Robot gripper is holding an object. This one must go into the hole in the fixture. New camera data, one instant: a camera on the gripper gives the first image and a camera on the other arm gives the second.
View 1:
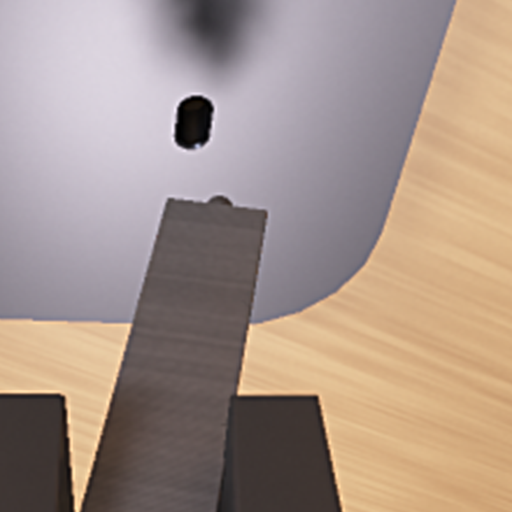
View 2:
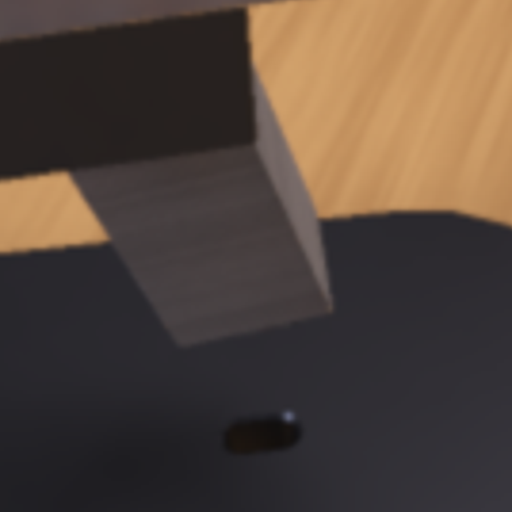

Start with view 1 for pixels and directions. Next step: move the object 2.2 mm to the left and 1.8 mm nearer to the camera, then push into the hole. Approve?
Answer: No. Swing the object's rear end 7.7 deg to the right and 12.9 deg further from the camera, pivoting on its leading end. Then make that move, and slide it straight in.
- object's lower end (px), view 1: [217, 220]
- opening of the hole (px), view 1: [193, 123]
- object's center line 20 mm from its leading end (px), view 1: [190, 345]
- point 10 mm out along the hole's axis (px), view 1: [194, 192]
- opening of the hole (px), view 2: [260, 433]
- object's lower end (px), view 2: [269, 315]
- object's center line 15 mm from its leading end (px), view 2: [217, 217]
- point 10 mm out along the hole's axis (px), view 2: [253, 358]
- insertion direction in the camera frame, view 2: [0.03, 0.66, 0.75]
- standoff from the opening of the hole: 12.1 mm
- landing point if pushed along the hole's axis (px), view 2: [277, 407]
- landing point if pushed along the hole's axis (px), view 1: [215, 136]
